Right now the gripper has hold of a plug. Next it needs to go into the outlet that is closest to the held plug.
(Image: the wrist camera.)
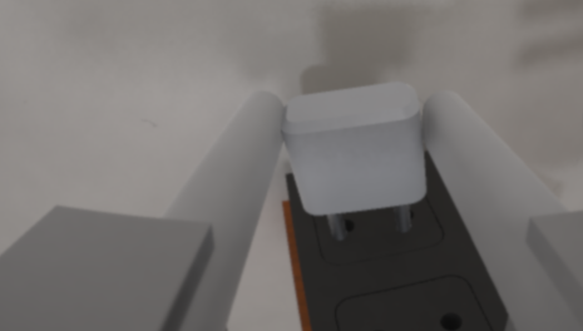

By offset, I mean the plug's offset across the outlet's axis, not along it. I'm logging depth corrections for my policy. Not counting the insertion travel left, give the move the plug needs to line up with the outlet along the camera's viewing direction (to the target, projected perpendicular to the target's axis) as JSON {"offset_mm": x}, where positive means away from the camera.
{"offset_mm": 7.1}
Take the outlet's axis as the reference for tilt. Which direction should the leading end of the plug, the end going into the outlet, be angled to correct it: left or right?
left
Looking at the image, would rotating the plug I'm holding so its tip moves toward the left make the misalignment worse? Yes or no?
No
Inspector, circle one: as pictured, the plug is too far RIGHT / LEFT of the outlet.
Left
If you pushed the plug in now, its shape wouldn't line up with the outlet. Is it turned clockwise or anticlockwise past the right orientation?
It's turned clockwise past it.
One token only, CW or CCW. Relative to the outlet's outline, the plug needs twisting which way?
CCW
